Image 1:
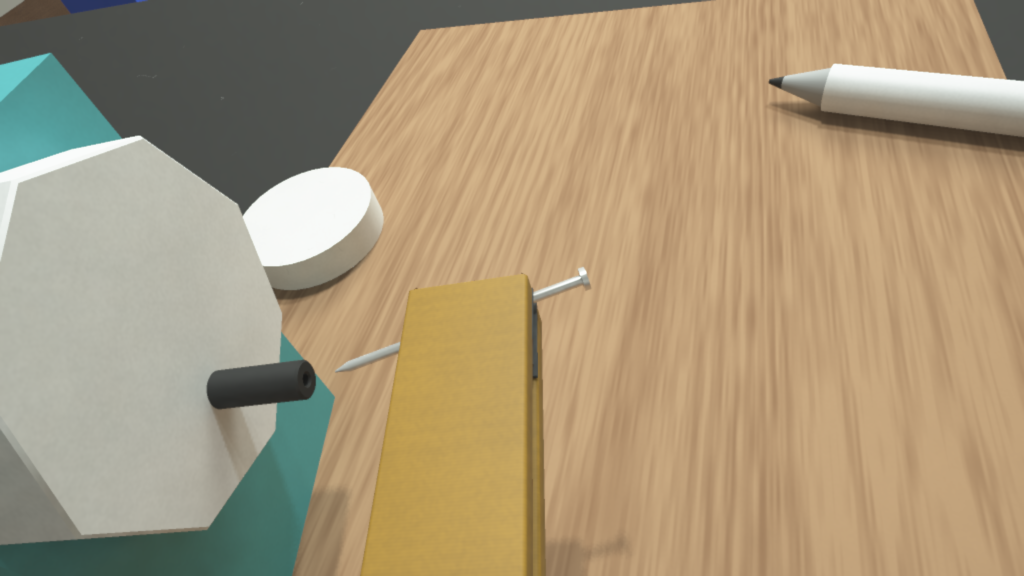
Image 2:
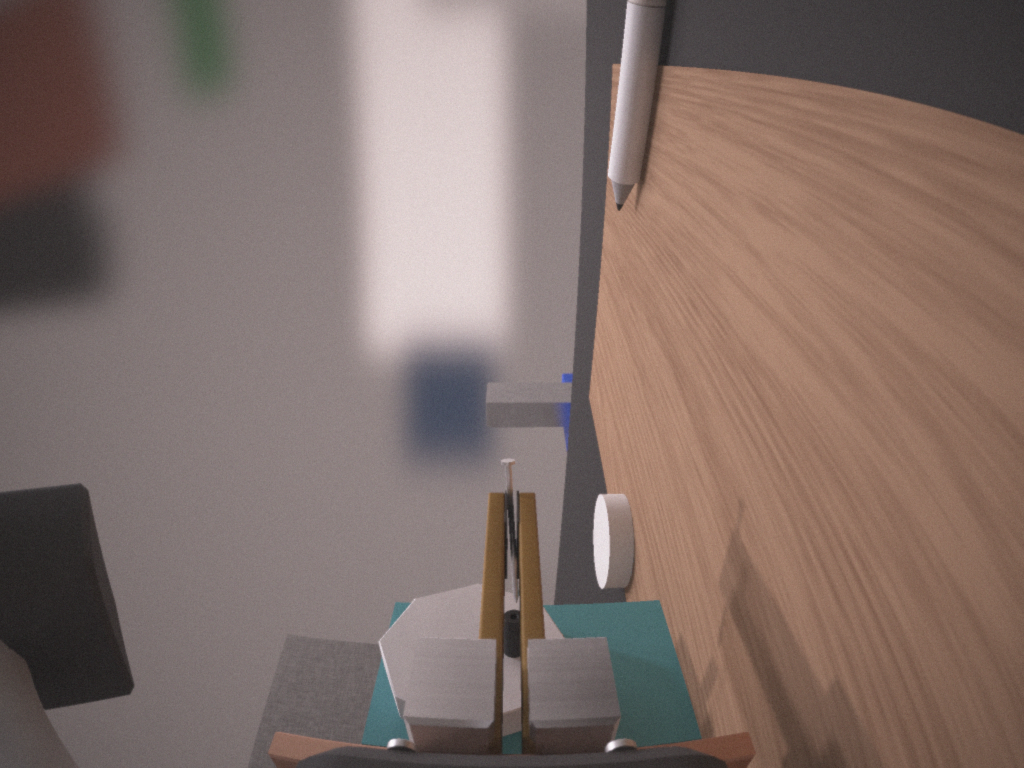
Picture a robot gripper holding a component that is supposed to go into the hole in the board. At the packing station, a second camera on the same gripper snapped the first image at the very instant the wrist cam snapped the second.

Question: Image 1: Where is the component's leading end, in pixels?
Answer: [335, 371]
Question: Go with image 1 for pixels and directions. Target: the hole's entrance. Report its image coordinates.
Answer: [307, 379]
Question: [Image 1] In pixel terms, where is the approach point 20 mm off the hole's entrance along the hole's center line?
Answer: [417, 366]
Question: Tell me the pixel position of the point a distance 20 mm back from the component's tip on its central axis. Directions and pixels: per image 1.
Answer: [442, 331]
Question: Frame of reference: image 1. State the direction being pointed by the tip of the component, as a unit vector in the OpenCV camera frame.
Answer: [-0.94, 0.35, 0.05]
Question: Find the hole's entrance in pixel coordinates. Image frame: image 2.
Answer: [513, 616]
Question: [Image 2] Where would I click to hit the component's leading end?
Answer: [516, 602]
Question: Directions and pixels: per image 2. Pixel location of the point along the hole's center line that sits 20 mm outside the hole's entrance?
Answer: [514, 569]
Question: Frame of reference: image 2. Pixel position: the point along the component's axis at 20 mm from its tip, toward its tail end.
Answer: [513, 545]
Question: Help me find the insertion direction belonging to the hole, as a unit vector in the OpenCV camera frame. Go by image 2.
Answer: [0.00, 0.94, 0.35]
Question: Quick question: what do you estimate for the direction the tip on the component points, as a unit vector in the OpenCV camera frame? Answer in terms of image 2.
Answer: [0.05, 0.99, 0.11]
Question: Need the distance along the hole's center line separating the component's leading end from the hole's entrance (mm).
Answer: 4.5 mm
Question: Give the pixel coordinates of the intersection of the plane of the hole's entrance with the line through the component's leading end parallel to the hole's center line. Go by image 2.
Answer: [516, 612]
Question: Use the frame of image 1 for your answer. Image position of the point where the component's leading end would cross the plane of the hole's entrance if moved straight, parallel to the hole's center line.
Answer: [311, 374]
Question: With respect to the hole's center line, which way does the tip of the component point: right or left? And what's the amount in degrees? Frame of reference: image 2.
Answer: right, 3°
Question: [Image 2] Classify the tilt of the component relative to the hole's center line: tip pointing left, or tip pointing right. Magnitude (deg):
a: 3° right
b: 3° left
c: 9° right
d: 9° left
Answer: a
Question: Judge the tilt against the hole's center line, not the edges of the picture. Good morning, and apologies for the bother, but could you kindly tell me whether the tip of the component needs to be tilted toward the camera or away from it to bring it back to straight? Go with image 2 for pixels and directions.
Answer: Away
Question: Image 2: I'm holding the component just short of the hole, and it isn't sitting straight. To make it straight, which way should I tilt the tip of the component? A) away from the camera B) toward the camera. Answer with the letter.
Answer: A
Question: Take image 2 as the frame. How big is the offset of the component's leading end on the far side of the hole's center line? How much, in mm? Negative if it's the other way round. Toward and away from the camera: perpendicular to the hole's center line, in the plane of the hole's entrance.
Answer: +1.5
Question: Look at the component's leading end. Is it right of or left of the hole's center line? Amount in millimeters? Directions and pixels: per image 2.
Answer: right, 0.8 mm
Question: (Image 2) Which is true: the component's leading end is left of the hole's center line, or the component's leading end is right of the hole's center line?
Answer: right
